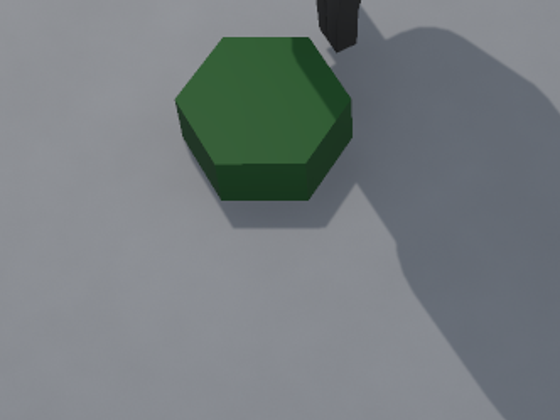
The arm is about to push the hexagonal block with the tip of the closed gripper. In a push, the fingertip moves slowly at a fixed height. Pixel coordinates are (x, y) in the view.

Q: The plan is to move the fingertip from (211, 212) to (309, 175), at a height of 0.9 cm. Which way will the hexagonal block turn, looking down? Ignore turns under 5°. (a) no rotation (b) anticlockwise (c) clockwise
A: b
